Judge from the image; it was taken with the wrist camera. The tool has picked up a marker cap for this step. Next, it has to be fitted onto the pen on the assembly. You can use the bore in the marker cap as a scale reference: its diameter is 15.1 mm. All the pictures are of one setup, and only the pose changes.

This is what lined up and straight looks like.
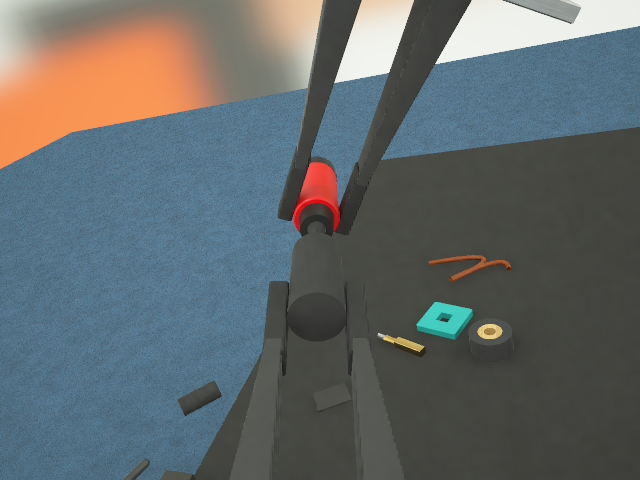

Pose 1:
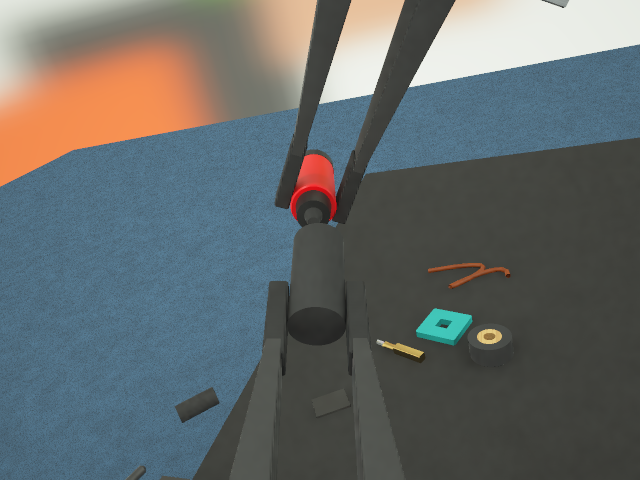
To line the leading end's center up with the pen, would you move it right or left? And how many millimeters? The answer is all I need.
left, 2.0 mm

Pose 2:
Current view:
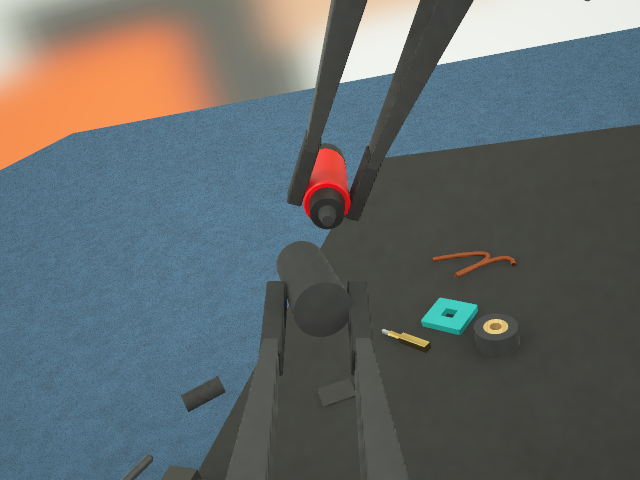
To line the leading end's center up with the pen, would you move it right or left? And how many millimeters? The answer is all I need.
right, 9.9 mm

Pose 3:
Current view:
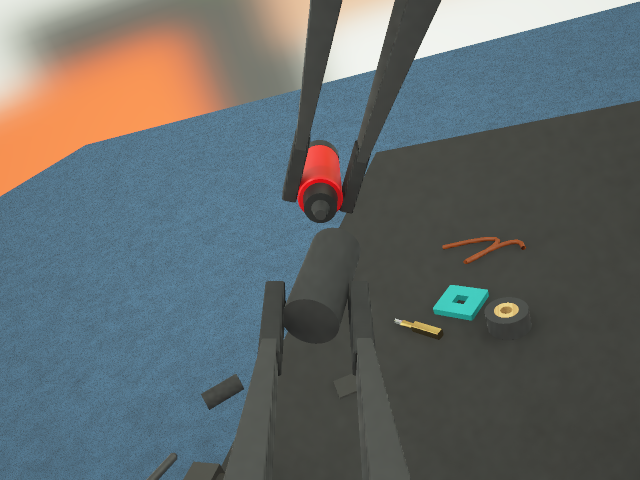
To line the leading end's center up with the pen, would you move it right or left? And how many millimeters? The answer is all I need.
left, 5.3 mm

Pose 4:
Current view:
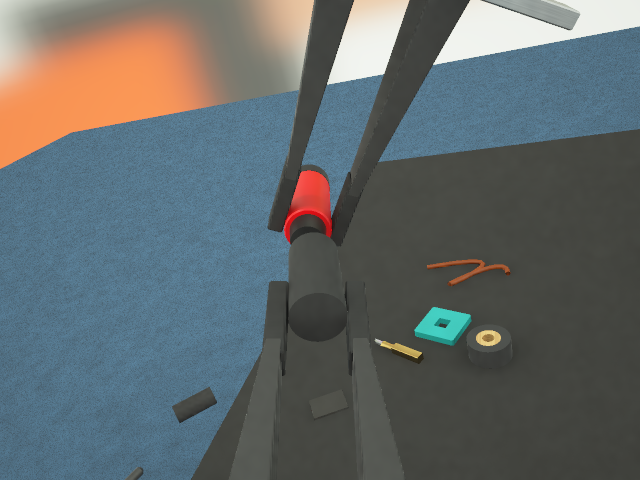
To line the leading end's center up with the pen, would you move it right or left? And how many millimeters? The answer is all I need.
left, 2.2 mm

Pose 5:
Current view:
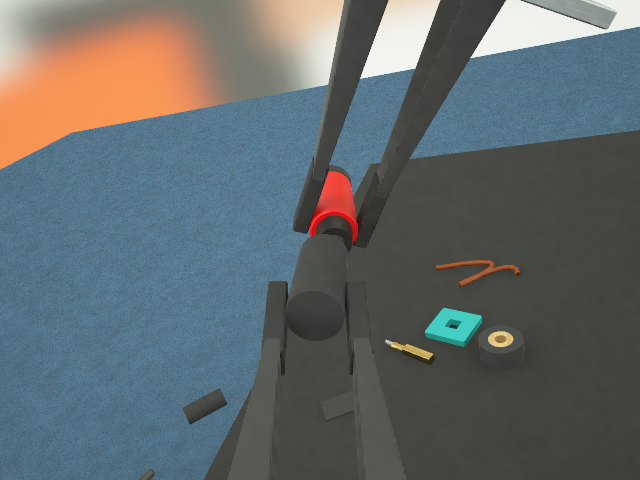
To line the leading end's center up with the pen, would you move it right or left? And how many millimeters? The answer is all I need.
right, 4.2 mm

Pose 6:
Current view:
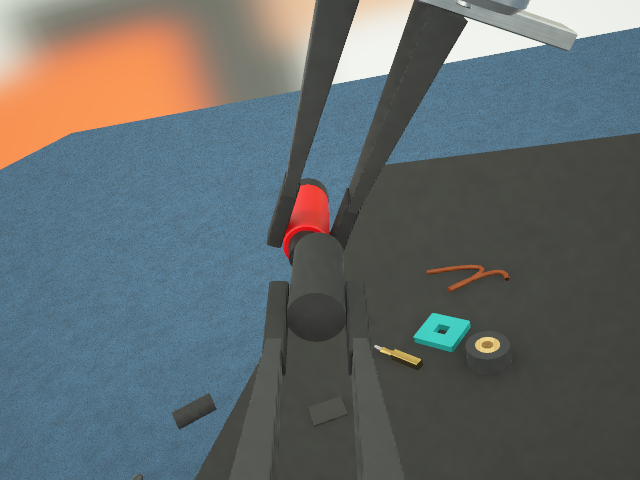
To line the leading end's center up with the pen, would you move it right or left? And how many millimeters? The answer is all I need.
left, 4.6 mm

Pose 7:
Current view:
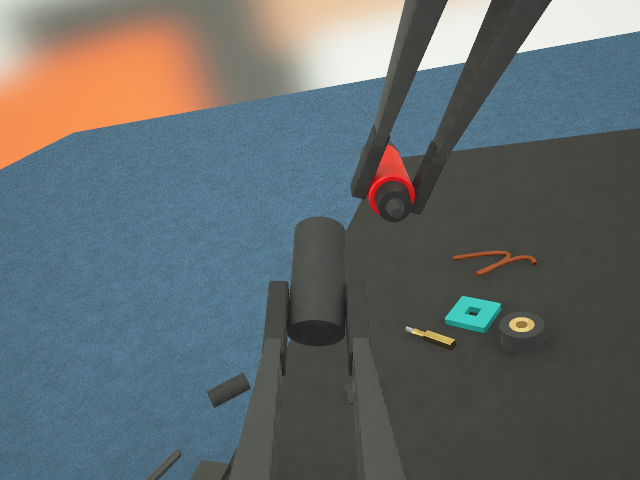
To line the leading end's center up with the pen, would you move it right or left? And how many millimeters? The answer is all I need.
right, 28.6 mm
